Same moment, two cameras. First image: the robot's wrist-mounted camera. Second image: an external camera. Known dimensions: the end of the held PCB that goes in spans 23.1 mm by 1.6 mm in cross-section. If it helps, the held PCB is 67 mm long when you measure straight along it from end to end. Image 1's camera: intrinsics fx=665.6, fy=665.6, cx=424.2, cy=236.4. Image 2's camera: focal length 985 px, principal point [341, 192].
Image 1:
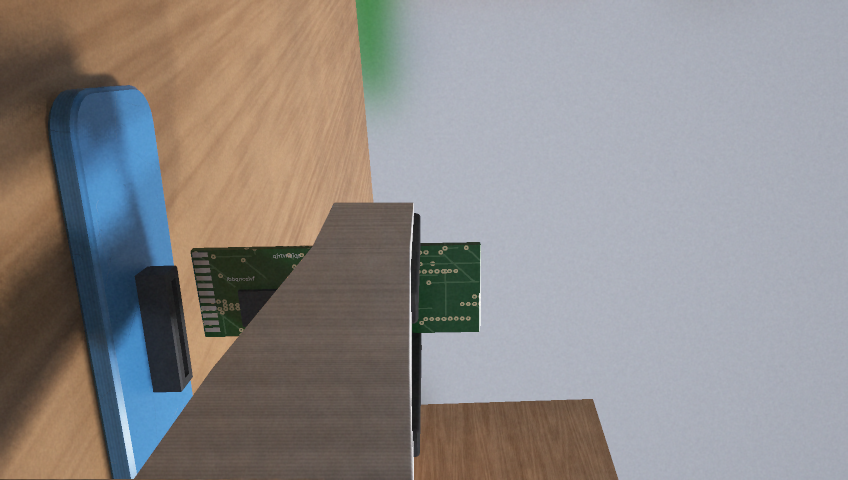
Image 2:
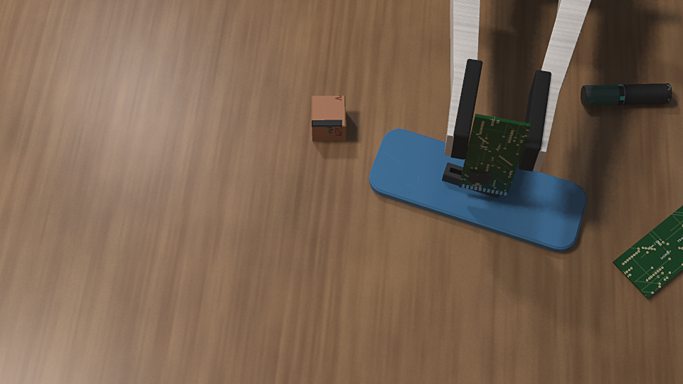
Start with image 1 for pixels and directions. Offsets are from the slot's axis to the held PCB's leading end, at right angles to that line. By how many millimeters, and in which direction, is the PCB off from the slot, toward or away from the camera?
4.1 mm away from the camera
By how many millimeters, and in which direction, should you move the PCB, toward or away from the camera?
4.1 mm toward the camera
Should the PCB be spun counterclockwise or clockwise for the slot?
Clockwise
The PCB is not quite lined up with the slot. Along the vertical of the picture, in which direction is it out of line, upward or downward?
Upward
